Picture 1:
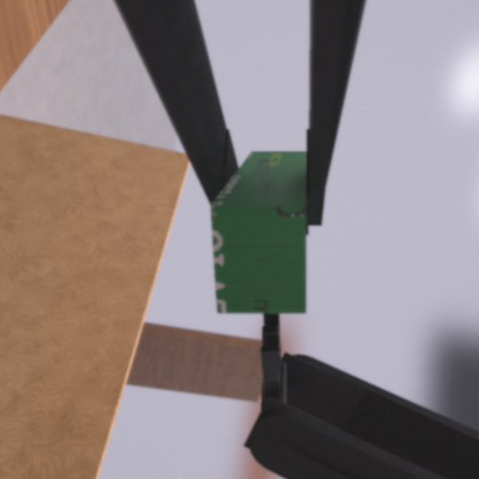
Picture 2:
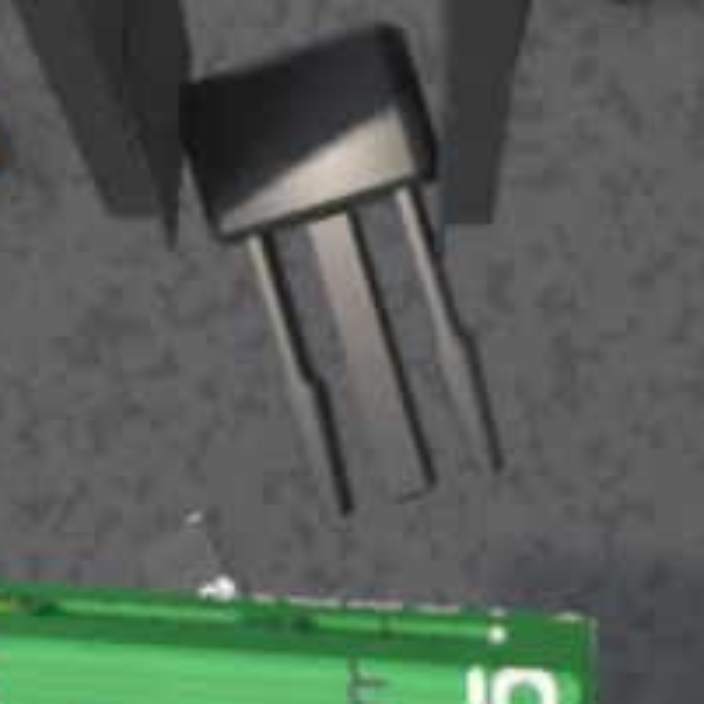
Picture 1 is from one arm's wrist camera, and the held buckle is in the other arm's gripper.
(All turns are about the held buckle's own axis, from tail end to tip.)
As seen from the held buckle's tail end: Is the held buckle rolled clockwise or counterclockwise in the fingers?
Clockwise

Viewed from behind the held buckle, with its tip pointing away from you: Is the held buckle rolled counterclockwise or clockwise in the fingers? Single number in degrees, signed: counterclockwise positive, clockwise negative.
-11

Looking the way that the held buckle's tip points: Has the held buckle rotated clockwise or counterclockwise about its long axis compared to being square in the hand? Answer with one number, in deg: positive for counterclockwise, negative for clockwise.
-11
